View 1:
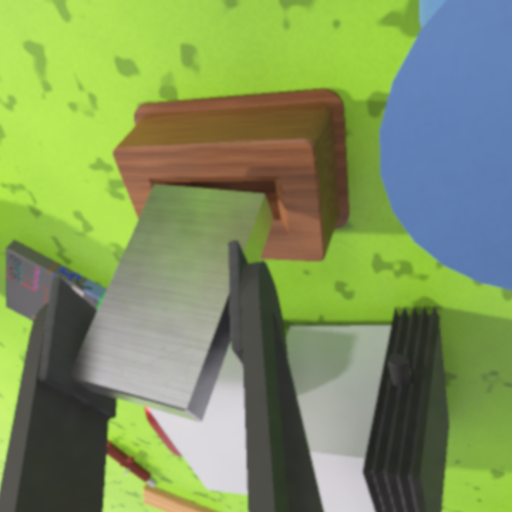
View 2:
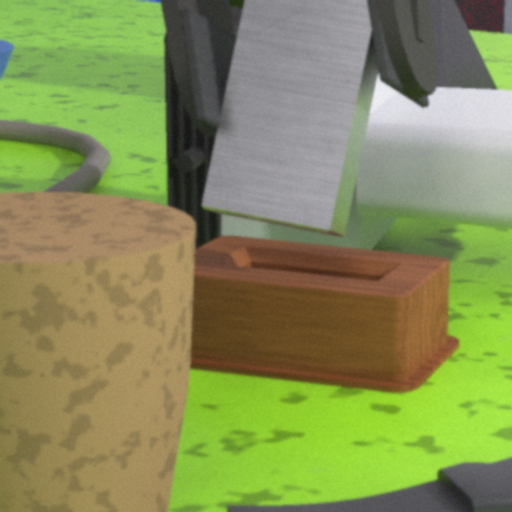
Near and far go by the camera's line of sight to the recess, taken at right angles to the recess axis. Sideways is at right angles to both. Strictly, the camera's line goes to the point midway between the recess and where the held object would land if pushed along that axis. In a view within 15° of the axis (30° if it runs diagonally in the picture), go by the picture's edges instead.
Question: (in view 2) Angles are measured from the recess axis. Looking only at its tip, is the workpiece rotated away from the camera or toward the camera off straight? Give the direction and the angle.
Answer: Toward the camera, 16°
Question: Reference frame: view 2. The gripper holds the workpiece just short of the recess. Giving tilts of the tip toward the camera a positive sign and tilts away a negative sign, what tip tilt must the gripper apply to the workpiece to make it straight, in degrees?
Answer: -16°
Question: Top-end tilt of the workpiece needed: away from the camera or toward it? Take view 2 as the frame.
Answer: The top end needs tilting 16° toward the camera.
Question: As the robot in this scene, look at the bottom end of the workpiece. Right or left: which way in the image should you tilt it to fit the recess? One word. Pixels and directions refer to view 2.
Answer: right
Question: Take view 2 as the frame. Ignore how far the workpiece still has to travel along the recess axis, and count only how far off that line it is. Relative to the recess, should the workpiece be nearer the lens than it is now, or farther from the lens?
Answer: Farther
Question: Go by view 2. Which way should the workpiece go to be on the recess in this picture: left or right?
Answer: right
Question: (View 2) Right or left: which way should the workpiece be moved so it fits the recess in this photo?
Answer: right
